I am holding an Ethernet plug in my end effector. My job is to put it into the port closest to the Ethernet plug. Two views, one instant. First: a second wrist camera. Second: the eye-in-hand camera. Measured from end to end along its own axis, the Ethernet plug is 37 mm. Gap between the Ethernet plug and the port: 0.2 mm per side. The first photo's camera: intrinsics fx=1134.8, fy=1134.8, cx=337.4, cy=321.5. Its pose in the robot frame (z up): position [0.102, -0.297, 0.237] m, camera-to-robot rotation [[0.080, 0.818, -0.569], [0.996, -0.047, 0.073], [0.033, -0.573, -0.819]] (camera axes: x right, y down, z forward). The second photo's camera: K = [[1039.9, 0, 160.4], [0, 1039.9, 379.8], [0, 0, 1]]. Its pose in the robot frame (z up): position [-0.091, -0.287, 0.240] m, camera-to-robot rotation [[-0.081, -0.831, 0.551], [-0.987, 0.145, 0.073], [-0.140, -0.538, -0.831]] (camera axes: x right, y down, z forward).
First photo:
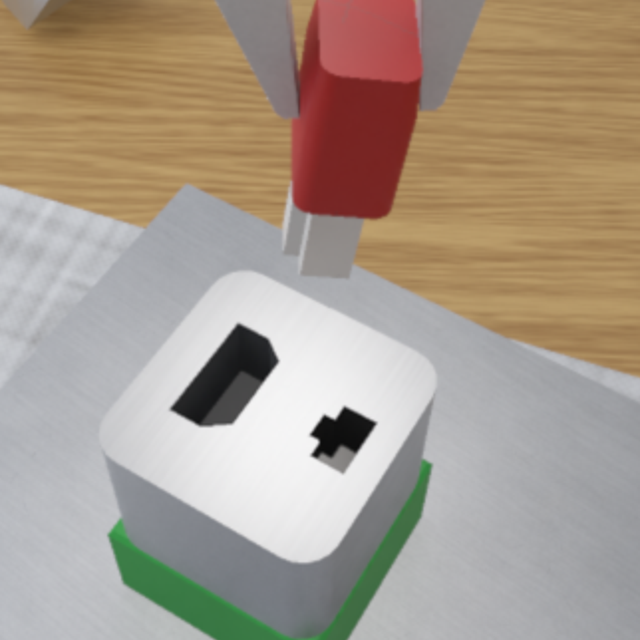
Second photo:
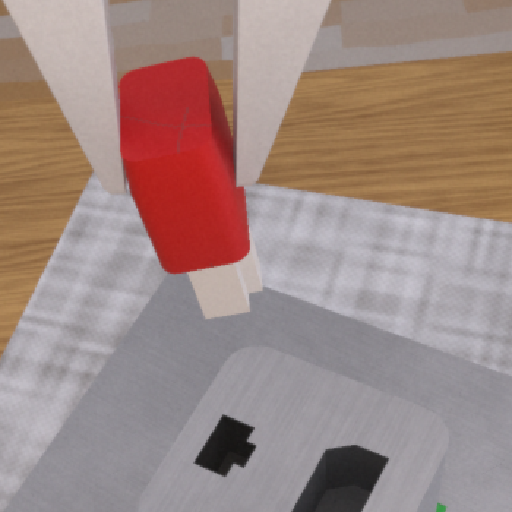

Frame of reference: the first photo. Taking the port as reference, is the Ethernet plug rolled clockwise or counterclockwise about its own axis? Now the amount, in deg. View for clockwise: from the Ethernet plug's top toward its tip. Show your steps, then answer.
Across its tip, its midline runs from [290, 242] to [355, 247]
Matched to the port, that would run from [295, 229] to [351, 260]
So it's rolled about 32° counterclockwise
=> 32 deg counterclockwise

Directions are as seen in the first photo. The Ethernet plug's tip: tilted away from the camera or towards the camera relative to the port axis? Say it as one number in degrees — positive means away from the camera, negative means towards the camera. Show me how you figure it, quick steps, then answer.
If it were straight, the Ethernet plug would be seen about 39° from end-on
It's seen about 41° from end-on
Its top leans 41 - 39 = 2° away from the camera, so its tip points towards the camera
=> -2

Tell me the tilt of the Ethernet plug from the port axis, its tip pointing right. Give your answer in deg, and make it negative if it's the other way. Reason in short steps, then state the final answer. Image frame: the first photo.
Tip at [323, 244]
30 mm back along its center line: [359, 76]
If it were straight, that would be at [329, 78]
The difference has a component of 30.2 px right
At about 8.78 px/mm, that's 30.2 / 8.78 = 3.4 mm
Its top leans asin(3.4 / 30) = 7° that way, so its tip points left
=> -7

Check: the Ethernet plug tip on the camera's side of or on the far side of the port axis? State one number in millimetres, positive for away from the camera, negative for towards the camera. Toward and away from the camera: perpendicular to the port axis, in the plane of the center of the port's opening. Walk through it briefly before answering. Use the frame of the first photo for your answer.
The first photo: tip at [323, 244], port at [344, 439]
The second photo: tip at [225, 284], port at [224, 445]
Let g be the gap along the axis, d the offset away from the first photo's camera, and s the offset to the right in the first photo
s ≈ -4.8 mm
In the first photo it looks 25.9 mm out along the axis: 0.49 g + 0.87 d + 0.02 s = 25.9
In the second photo it looks 23.5 mm out along the axis: 0.49 g - 0.86 d + 0.15 s = 23.5
Solving: g = 51.2 mm, d = 1.0 mm
=> 1.0
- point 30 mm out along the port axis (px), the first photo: [351, 341]
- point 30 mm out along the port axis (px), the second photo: [208, 358]
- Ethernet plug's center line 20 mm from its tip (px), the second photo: [195, 197]
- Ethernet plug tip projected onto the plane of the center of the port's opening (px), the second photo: [249, 449]
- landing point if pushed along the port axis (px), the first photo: [316, 431]

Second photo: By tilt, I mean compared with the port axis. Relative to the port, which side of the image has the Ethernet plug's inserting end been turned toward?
Right

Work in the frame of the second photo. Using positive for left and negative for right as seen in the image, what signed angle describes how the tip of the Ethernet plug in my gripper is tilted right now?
-7°
